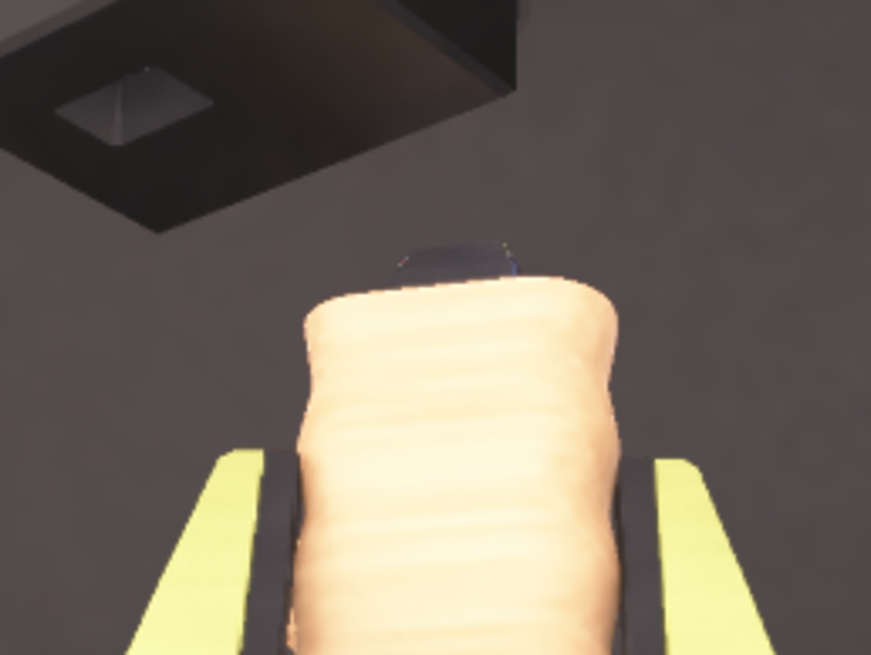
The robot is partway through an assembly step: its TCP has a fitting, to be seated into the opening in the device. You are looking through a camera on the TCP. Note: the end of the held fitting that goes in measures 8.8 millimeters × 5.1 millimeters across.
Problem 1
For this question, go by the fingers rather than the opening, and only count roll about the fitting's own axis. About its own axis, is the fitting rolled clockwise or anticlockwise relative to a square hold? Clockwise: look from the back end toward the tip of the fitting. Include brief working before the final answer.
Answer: Across its tip, its midline runs from [418, 261] to [508, 252]
Square in the fingers, that would run from [416, 256] to [510, 258]
So it's rolled about 15° anticlockwise
Final answer: anticlockwise
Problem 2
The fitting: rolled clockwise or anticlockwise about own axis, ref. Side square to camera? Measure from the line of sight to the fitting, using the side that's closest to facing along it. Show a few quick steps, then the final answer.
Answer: Across its tip, its midline runs from [418, 261] to [508, 252]
Square to the camera, that would run from [416, 256] to [510, 258]
So it's rolled about 15° anticlockwise
Final answer: anticlockwise
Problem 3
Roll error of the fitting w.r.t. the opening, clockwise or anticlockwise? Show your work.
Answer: Across its tip, its midline runs from [418, 261] to [508, 252]
Matched to the opening, that would run from [426, 270] to [500, 244]
So it's rolled about 23° clockwise
Final answer: clockwise
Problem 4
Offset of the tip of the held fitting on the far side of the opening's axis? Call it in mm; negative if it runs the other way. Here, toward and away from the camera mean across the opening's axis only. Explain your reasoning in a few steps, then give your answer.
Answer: Tip at [463, 257], opening at [133, 107]
Gap along the axis ≈ 4.2 mm
Pushed straight in, it lands at [464, 203]
Its miss has a component of 71.5 px further from the camera
Scale that way ≈ 7.72 px/mm
Offset = 71.5 / 7.72 = 9.3 mm
Final answer: 9.3
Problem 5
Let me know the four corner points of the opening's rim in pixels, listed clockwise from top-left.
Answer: [52, 111], [154, 64], [216, 103], [115, 147]
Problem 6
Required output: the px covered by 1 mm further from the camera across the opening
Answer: 8.4
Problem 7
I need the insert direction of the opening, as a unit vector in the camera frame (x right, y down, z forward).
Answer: [0.00, -0.88, 0.48]
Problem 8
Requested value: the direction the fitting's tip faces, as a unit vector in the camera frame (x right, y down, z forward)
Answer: [0.00, -0.88, 0.48]
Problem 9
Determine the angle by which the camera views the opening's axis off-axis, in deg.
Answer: 58°
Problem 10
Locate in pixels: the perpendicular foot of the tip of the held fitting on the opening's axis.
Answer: [127, 164]
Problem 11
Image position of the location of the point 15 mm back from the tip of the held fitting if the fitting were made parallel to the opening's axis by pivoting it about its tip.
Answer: [458, 460]
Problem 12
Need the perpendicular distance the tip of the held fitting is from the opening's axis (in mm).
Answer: 24.1 mm
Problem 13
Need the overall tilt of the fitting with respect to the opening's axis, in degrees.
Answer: 0°
